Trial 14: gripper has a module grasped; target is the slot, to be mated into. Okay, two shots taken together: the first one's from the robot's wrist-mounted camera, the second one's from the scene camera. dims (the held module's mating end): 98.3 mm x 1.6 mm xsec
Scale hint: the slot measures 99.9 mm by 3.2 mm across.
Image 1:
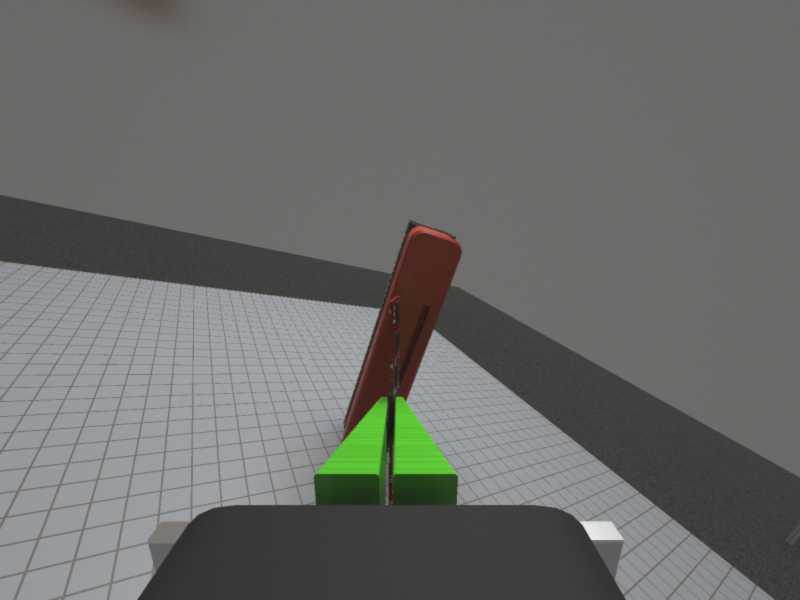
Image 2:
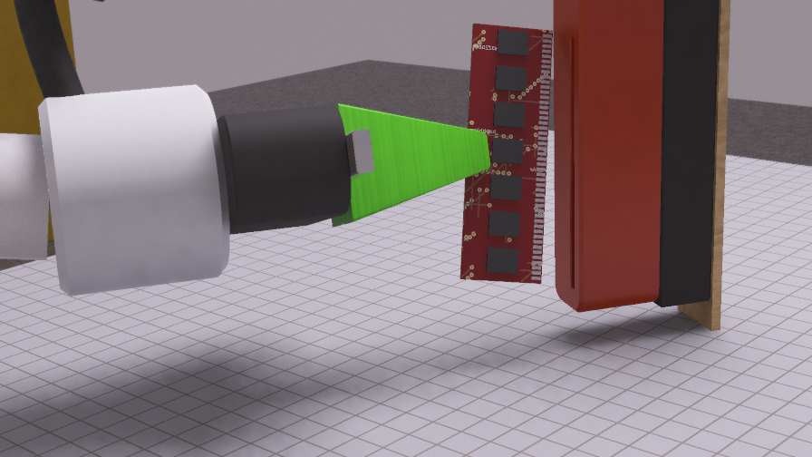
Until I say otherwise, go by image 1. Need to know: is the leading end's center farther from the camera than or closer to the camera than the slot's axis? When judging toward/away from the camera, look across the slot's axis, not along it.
closer
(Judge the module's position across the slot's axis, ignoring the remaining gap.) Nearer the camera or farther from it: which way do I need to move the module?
Farther from it.
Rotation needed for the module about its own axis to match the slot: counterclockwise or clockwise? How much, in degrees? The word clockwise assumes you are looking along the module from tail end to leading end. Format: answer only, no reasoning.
18° clockwise
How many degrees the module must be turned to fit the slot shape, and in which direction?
18° clockwise
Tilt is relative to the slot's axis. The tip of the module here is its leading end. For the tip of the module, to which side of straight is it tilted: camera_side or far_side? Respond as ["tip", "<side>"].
["tip", "far_side"]
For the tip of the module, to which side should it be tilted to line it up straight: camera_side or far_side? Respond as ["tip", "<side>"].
["tip", "camera_side"]
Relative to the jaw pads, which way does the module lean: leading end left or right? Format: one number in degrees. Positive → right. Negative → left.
5
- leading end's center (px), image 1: [397, 390]
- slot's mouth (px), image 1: [396, 389]
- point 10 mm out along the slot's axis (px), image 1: [396, 399]
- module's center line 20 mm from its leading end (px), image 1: [393, 406]
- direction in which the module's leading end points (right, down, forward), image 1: [0.08, -0.08, 0.99]
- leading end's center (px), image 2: [546, 156]
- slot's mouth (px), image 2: [572, 166]
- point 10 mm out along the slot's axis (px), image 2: [548, 169]
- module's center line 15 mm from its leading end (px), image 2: [509, 153]
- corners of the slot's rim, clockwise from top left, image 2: [570, 40], [573, 41], [574, 287], [570, 284]
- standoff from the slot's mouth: 10.2 mm
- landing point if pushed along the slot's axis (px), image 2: [570, 153]
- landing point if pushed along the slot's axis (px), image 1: [397, 380]
